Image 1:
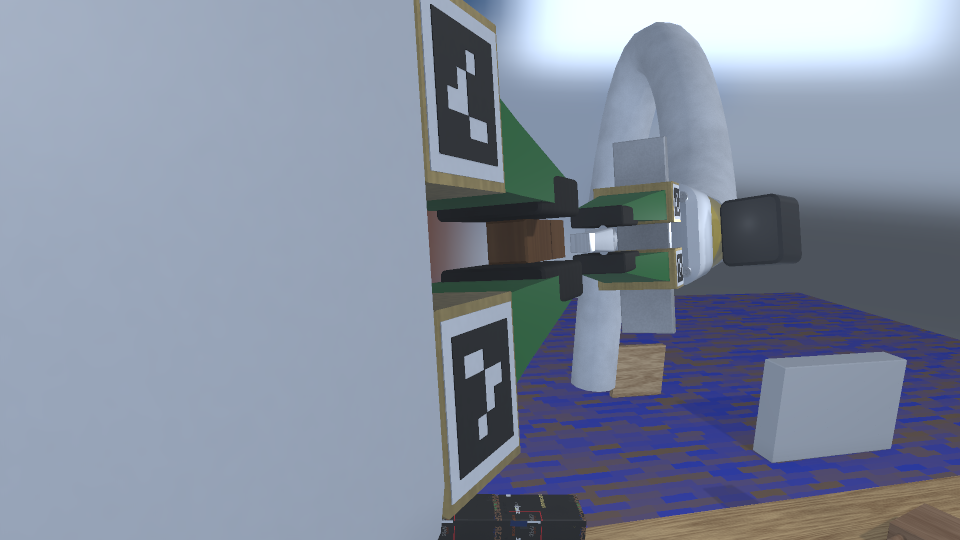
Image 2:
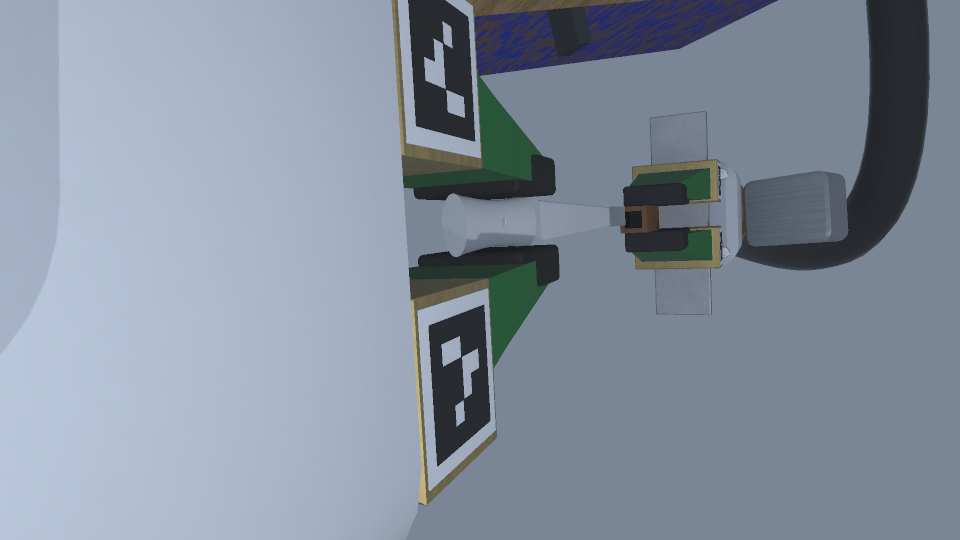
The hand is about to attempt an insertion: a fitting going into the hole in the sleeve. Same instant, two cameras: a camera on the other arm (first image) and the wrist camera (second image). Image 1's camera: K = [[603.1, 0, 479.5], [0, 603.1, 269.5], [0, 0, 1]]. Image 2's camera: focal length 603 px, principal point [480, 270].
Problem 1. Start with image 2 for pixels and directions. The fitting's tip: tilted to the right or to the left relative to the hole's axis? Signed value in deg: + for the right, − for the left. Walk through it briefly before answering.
Tip at [616, 216]
50 mm back along its center line: [532, 220]
If it were straight, that would be at [560, 219]
The difference has a component of 27.8 px to the left
At about 4.74 px/mm, that's 27.8 / 4.74 = 5.9 mm
Its back end leans asin(5.9 / 50) = 7° that way, so its tip points to the right
Answer: +7
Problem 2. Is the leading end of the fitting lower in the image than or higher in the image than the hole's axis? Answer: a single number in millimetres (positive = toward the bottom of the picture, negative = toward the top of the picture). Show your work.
Tip at [616, 216], hole at [633, 219]
Gap along the axis ≈ 25.4 mm
Pushed straight in, it lands at [634, 215]
Its miss has a component of 4.5 px toward the top of the picture
Scale that way ≈ 3.23 px/mm
Offset = 4.5 / 3.23 = 1.4 mm
Answer: -1.4
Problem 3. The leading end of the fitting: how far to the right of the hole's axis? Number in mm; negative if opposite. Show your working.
Tip at [616, 216], hole at [633, 219]
Gap along the axis ≈ 25.4 mm
Pushed straight in, it lands at [634, 215]
Its miss has a component of 1.3 px to the right
Scale that way ≈ 3.25 px/mm
Offset = 1.3 / 3.25 = 0.4 mm
Answer: +0.4
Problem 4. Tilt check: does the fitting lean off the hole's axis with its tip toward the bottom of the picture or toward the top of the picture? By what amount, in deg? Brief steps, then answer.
Tip at [616, 216]
50 mm back along its center line: [532, 220]
If it were straight, that would be at [560, 219]
The difference has a component of 2.0 px toward the bottom of the picture
At about 5.0 px/mm, that's 2.0 / 5.0 = 0.4 mm
Its back end leans asin(0.4 / 50) = 0° that way
Answer: 0°
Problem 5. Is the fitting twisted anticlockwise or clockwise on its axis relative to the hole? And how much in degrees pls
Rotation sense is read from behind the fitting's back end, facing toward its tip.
0°
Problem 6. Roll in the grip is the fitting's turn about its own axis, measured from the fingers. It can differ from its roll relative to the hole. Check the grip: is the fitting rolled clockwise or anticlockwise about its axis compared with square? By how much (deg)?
0°
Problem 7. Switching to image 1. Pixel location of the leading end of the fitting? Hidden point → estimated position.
[579, 243]
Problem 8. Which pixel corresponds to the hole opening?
[546, 239]
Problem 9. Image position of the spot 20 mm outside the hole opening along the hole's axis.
[571, 238]
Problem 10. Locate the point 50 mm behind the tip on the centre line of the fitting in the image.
[602, 240]
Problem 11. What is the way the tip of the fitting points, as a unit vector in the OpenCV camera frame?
[-0.31, 0.06, -0.95]
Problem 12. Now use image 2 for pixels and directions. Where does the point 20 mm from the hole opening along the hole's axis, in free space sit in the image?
[619, 220]
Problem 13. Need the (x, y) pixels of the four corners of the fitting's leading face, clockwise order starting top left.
[607, 207], [625, 206], [625, 225], [607, 225]
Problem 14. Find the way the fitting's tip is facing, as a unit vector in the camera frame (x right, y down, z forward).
[0.53, -0.09, 0.84]
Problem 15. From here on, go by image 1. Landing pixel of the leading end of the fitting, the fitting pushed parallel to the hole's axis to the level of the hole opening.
[549, 245]
